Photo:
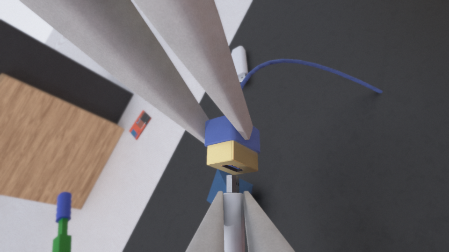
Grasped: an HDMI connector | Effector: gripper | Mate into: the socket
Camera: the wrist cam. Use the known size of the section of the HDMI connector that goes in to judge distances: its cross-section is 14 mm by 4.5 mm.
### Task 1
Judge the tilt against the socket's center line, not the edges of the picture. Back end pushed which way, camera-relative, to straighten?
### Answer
Toward the camera.
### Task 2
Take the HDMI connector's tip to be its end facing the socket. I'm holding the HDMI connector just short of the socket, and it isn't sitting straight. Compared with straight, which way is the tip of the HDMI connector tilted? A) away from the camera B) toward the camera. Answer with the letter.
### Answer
B
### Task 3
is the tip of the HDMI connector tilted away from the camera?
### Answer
no
